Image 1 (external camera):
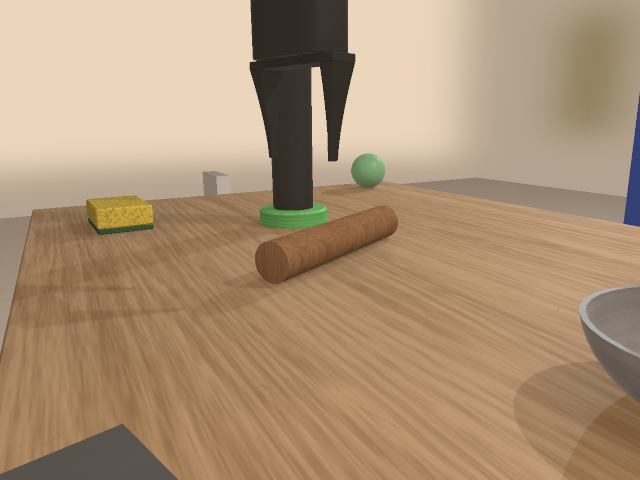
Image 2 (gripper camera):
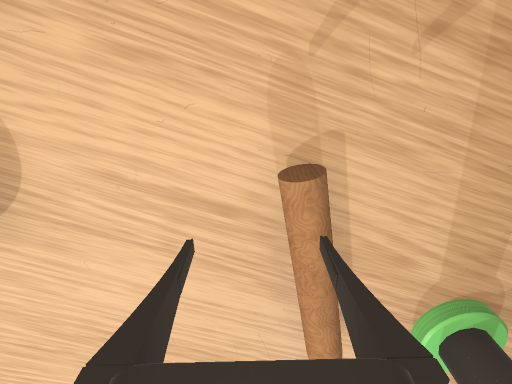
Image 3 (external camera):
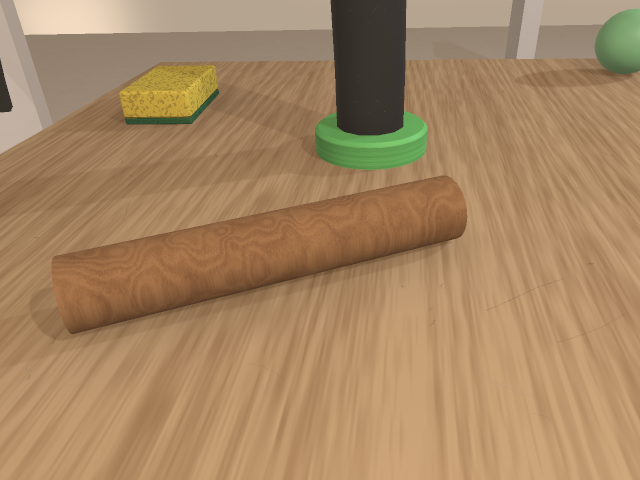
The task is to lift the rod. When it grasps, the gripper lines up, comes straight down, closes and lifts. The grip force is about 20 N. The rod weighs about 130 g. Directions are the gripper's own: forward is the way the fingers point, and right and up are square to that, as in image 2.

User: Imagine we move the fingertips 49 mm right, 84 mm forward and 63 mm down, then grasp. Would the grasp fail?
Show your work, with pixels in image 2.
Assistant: Open fingertips: (279, 248) and (350, 246)
Their height above the table: 21 mm
Way in: clear.
The fingers overlap it by 16 mm from their tips.
Width at the pads: 36 mm
Once gripped, the pads press on it about 15° from head-on.
Weight: about 130 g
Center of mass: (314, 276), 34 mm horizontally from the middle of where it's gripped
The pads can hold that.
Answer: No.

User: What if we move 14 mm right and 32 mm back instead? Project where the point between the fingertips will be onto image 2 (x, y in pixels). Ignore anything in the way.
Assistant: (294, 291)

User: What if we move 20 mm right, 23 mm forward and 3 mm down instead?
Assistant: (292, 222)

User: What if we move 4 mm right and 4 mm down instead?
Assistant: (265, 250)

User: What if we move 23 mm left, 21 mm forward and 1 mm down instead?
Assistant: (214, 223)

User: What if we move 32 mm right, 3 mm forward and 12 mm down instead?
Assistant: (321, 258)

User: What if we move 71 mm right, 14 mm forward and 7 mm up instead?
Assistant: (394, 213)

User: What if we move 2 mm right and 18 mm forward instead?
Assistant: (260, 224)

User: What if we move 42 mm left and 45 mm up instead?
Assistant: (153, 153)
